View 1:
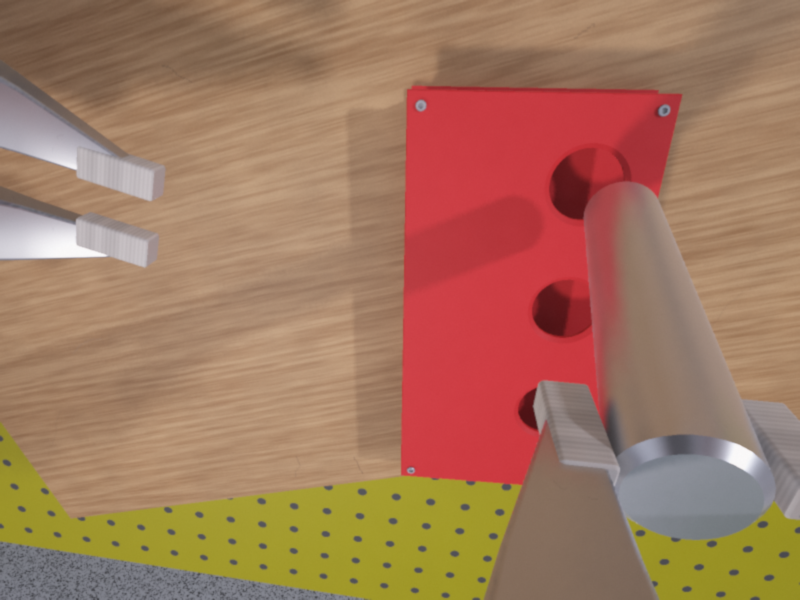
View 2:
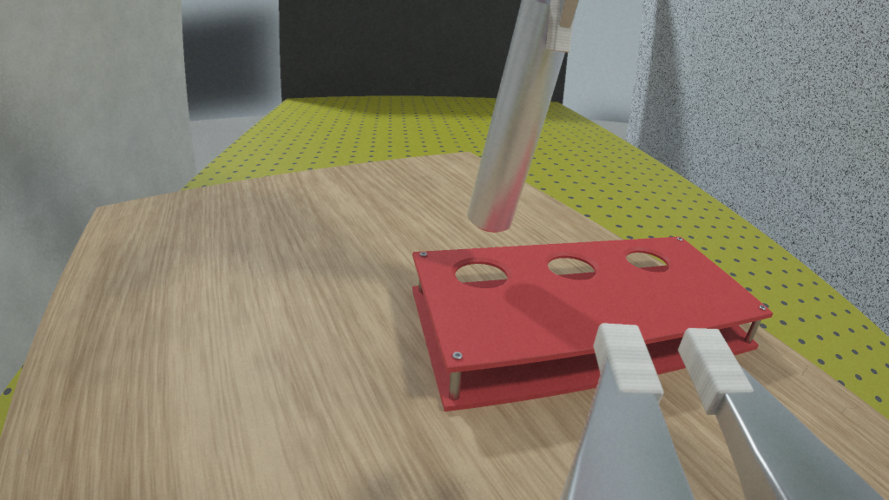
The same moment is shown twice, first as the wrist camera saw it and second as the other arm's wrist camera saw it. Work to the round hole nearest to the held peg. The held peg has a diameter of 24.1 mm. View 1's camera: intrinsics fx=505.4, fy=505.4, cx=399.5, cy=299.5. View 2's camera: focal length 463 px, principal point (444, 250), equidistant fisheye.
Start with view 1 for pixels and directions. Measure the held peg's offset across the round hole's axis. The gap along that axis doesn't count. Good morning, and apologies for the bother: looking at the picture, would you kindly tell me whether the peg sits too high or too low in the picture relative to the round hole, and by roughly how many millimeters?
Too low, by 2.9 mm

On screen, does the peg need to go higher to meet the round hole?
Yes

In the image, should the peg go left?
Yes

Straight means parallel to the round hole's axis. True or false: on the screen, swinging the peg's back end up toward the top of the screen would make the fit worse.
False

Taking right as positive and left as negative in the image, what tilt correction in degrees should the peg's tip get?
-9.9°

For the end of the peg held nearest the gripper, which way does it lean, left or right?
left
